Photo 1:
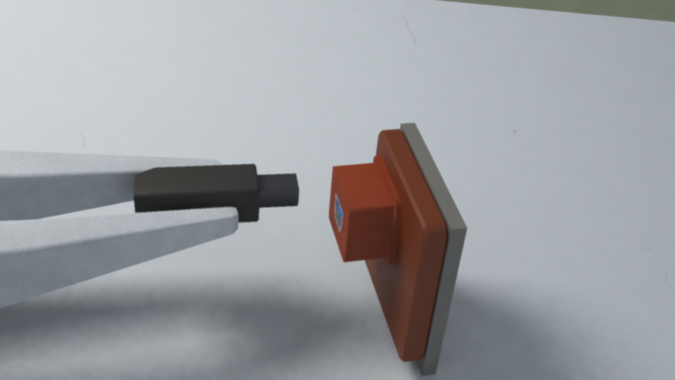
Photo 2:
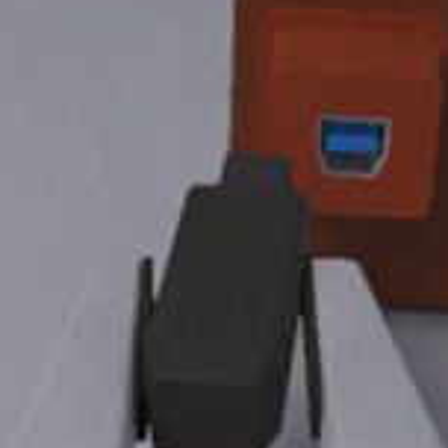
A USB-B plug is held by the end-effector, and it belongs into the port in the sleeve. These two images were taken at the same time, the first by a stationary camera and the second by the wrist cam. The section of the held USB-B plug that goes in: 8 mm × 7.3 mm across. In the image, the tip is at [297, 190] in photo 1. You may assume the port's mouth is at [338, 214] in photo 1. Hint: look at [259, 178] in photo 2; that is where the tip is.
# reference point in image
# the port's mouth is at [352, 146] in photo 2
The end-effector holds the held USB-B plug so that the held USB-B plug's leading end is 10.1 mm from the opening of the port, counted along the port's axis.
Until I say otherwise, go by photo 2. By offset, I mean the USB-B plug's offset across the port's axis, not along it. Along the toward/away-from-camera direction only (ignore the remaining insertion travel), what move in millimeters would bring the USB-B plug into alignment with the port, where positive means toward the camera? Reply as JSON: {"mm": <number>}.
{"mm": -0.9}
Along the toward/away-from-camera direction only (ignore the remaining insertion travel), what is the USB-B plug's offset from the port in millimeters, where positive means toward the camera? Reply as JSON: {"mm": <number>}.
{"mm": 0.9}
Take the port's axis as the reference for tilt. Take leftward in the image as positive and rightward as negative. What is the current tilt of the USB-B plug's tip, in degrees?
-4°
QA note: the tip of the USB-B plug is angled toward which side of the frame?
Right
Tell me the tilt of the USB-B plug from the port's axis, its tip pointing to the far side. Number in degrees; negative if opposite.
0
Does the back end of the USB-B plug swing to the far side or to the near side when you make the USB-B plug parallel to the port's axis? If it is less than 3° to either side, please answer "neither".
neither
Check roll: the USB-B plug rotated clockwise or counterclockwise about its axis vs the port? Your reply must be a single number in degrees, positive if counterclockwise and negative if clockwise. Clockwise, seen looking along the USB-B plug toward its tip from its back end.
2
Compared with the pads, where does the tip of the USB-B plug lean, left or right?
right
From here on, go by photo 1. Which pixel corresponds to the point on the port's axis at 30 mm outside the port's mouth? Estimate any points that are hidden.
[236, 223]
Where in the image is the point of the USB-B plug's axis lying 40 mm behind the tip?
[162, 196]
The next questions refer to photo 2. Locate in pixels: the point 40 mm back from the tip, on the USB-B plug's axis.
[215, 375]
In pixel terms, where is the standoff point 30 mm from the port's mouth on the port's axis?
[354, 278]
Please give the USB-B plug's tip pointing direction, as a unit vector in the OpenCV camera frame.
[0.11, -0.52, 0.85]
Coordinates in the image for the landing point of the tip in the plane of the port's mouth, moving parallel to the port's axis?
[262, 138]
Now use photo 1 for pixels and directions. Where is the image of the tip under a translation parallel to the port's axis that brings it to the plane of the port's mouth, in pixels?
[330, 187]
